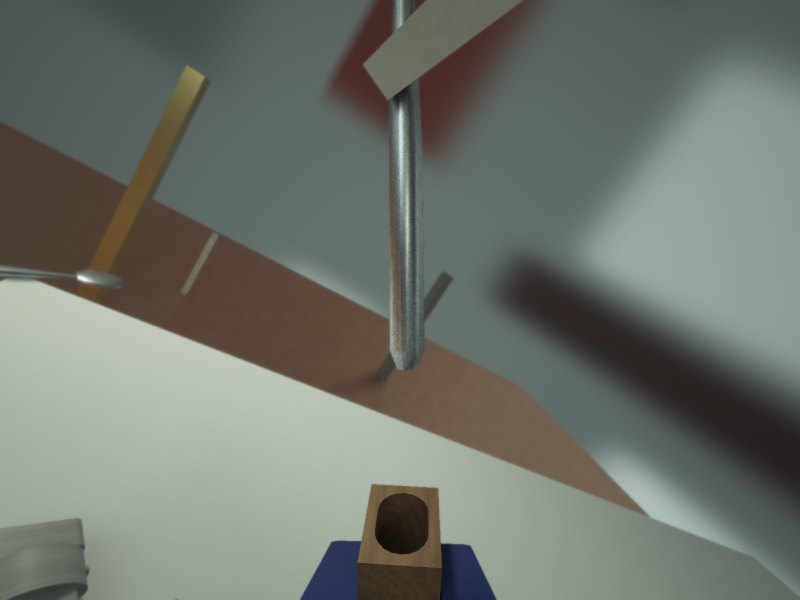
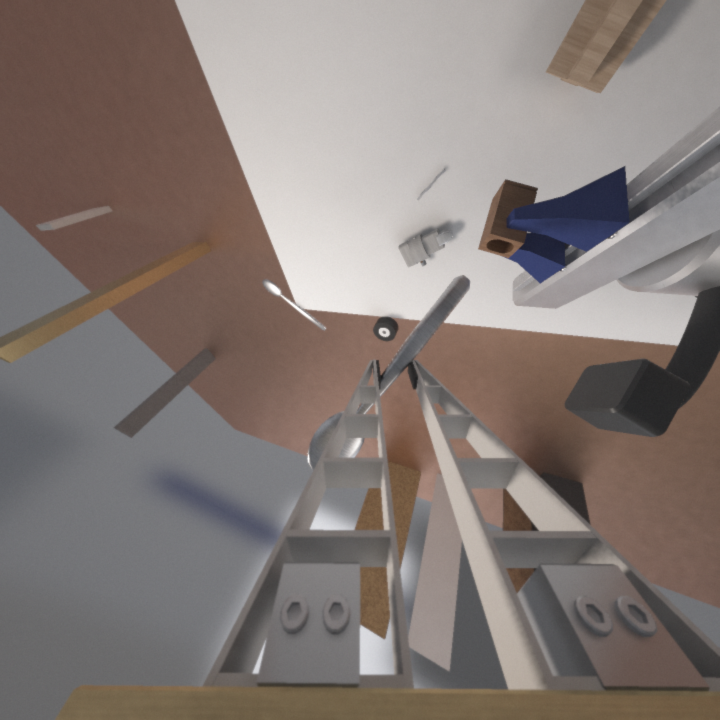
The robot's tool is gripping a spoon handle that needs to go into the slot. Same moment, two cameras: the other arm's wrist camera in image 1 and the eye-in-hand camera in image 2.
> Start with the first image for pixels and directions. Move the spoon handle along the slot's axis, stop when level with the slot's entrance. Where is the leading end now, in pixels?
[404, 473]

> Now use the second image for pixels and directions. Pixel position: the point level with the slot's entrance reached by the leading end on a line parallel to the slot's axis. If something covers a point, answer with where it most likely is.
[476, 240]

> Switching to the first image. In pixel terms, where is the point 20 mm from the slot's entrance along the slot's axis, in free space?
[405, 436]

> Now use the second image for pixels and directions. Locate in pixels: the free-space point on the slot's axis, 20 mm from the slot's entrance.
[492, 274]

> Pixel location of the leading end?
[465, 278]

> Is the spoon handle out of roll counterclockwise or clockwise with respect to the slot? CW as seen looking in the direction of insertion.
Clockwise

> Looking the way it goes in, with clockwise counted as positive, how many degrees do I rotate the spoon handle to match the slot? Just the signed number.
-11.7

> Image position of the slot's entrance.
[499, 246]

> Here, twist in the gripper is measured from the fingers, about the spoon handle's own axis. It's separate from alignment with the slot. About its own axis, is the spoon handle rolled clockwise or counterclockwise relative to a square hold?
Clockwise

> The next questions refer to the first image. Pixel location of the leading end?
[408, 368]

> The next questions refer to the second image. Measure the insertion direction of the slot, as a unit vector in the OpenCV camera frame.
[0.32, -0.94, 0.14]

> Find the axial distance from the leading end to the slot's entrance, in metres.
0.027

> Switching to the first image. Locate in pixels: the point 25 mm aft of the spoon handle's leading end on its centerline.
[407, 256]

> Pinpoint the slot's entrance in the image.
[402, 521]

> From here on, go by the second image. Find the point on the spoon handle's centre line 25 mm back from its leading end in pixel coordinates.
[441, 310]

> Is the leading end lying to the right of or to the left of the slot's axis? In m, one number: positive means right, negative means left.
-0.014

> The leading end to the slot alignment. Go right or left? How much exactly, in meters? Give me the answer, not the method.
0.014 m right

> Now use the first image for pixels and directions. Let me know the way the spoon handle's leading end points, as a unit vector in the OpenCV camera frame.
[0.01, 1.00, -0.07]

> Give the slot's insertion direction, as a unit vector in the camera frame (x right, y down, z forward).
[-0.03, 0.96, 0.27]
